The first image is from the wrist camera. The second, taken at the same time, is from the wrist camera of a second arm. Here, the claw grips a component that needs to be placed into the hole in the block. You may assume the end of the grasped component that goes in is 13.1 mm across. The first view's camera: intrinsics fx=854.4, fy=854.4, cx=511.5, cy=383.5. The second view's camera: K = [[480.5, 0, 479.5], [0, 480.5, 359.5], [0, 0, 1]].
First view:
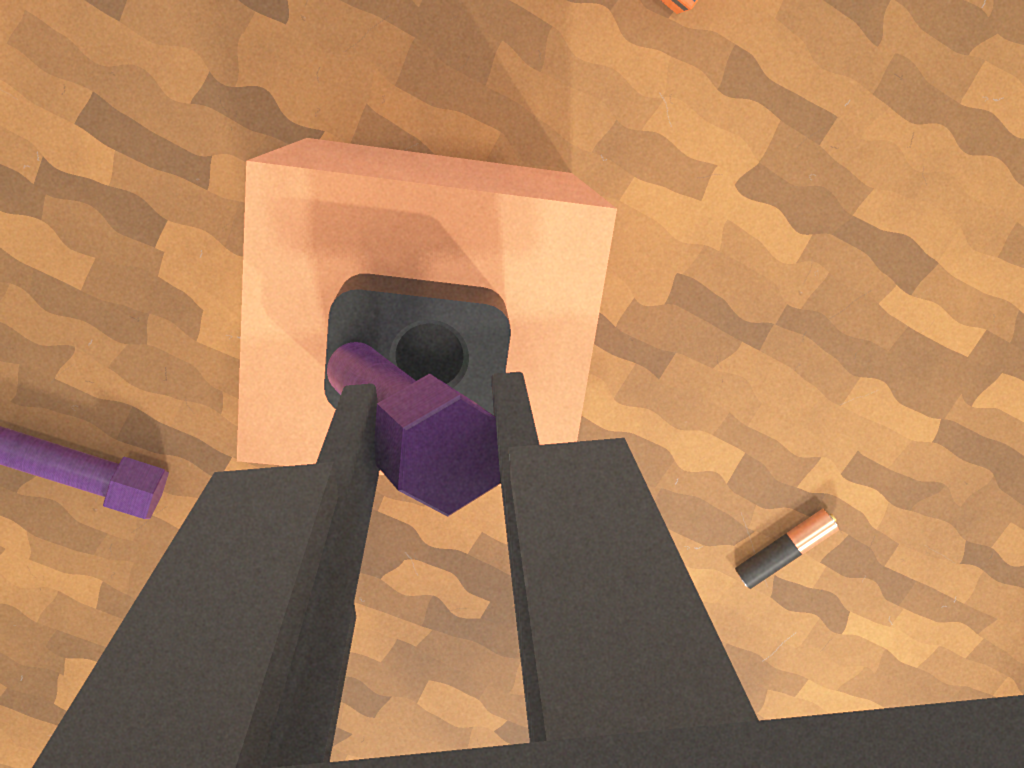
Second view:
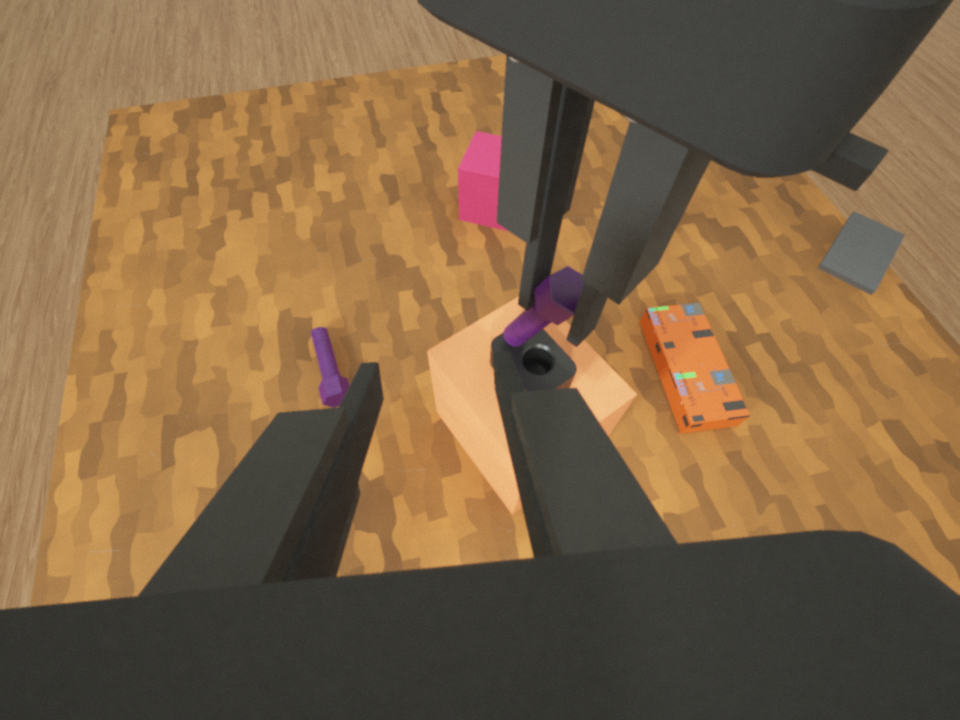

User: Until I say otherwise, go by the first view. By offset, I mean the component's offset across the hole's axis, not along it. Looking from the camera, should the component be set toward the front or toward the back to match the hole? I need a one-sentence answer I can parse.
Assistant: It should be set toward the front.

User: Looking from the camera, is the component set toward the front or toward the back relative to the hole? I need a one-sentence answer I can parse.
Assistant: It is set toward the back.

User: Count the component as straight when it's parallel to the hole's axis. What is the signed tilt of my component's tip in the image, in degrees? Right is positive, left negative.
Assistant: -20°

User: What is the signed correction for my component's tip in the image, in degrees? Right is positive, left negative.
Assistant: 20°

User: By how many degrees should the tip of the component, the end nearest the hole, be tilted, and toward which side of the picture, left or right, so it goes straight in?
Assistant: 20° to the right

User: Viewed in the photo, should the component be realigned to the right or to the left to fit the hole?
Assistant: Right

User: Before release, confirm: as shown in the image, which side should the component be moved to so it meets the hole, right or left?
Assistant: Right

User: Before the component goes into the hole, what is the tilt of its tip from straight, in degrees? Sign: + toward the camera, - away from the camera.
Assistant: -9°
